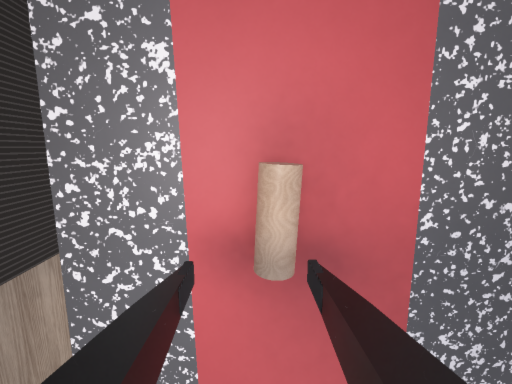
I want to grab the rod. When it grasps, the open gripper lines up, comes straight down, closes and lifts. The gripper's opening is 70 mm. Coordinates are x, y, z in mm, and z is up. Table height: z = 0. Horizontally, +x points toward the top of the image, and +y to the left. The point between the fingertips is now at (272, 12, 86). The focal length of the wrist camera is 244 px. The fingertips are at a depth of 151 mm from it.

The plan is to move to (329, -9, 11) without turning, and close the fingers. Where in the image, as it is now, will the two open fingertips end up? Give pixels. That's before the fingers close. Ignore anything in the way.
(235, 169) and (314, 169)

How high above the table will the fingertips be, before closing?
11 mm

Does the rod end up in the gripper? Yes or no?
Yes

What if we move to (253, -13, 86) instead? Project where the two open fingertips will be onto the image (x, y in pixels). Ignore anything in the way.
(236, 299) and (345, 297)

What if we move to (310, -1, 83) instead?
(214, 212) and (329, 211)

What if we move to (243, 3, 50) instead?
(218, 282) and (307, 281)

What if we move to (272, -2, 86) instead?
(217, 272) and (329, 270)
